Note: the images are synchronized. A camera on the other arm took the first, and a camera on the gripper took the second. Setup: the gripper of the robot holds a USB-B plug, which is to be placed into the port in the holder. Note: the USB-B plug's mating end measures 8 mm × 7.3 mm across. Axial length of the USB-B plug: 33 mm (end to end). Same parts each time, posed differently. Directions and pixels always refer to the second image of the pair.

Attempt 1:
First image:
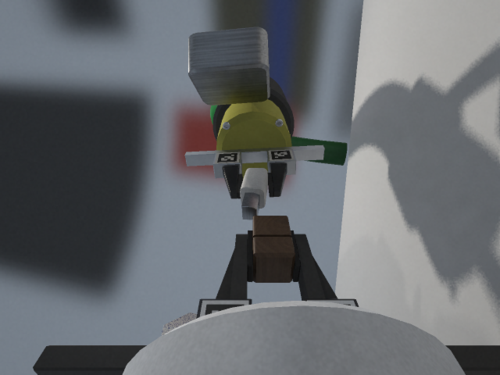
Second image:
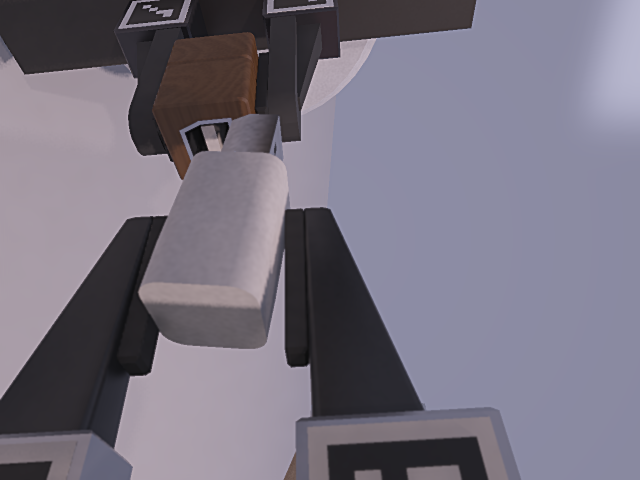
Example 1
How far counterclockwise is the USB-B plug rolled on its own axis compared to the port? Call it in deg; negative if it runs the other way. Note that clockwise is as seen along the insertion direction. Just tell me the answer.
-3.1
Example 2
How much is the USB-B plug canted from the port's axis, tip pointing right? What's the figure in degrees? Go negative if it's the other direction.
7.5
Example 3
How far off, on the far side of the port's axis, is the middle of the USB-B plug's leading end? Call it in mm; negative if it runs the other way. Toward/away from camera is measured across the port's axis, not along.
-7
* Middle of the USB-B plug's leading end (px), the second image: [258, 135]

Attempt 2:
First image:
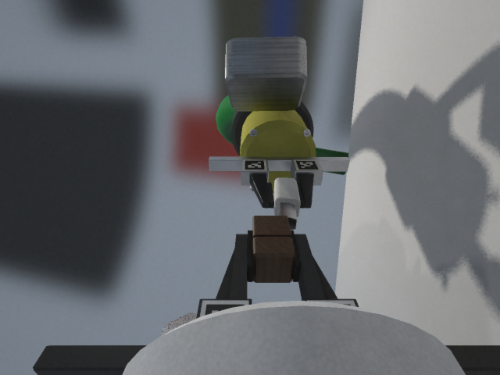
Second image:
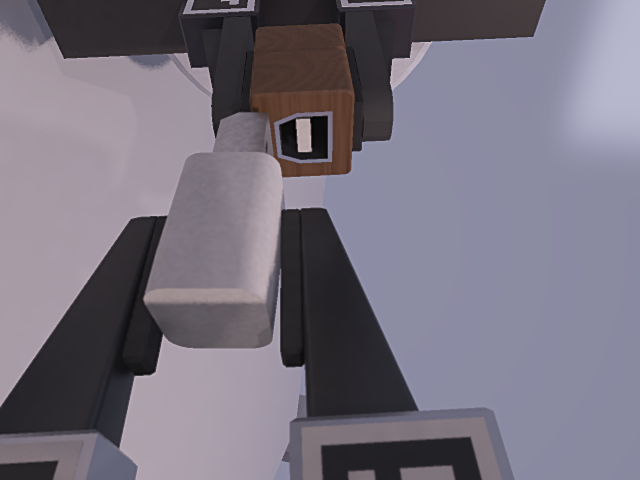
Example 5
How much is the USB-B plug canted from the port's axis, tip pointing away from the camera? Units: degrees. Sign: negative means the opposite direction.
-1.4
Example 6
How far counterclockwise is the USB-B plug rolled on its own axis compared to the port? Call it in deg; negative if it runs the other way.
0.2
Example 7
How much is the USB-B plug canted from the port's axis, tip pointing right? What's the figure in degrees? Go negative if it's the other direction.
3.5
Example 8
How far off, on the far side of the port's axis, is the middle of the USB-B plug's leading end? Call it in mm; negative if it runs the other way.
-1
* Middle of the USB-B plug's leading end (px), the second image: [247, 133]

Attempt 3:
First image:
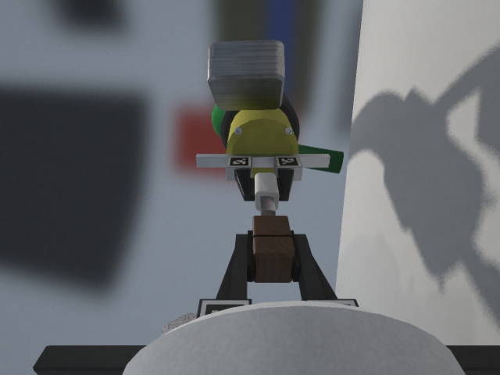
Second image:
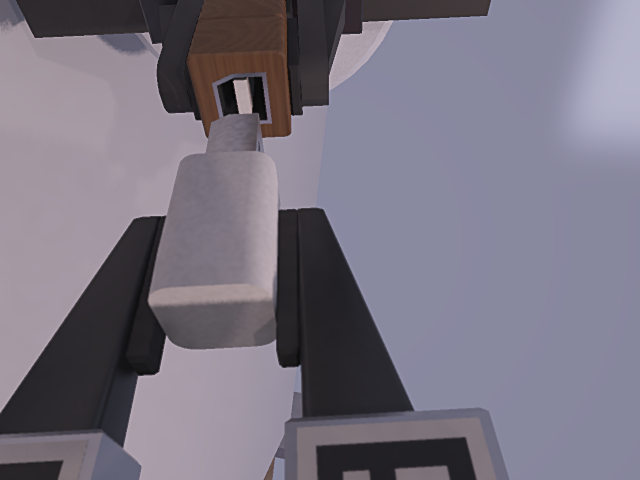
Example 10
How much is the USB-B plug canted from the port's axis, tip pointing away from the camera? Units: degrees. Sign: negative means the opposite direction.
0.0
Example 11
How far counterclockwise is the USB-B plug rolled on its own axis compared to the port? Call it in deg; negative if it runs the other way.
0.0
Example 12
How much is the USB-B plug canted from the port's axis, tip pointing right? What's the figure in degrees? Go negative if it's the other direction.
0.0
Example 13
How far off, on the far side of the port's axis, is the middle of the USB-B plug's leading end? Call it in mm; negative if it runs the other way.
0
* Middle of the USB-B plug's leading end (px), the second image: [238, 135]

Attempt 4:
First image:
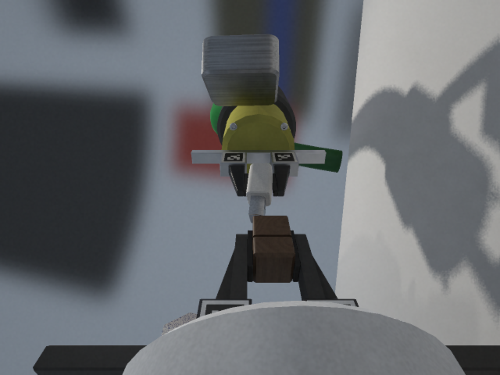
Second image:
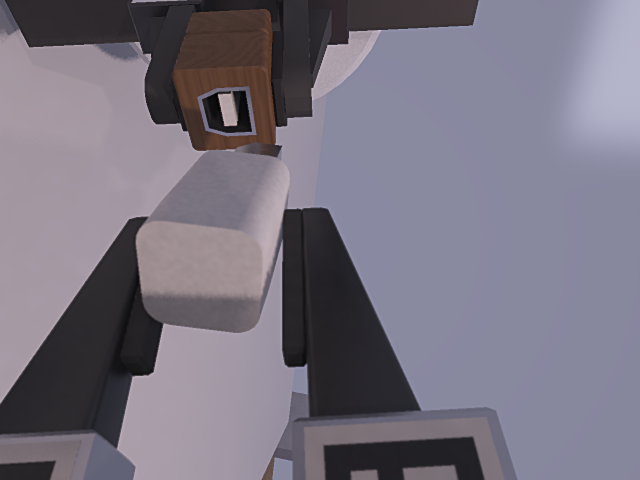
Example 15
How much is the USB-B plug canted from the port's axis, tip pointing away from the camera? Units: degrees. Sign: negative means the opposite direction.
17.7
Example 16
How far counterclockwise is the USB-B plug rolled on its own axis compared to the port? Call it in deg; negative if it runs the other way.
-7.2
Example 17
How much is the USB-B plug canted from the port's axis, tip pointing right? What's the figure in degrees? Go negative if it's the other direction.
10.1
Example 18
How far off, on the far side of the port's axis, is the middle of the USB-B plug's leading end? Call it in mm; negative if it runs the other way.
2
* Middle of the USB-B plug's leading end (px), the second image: [259, 165]
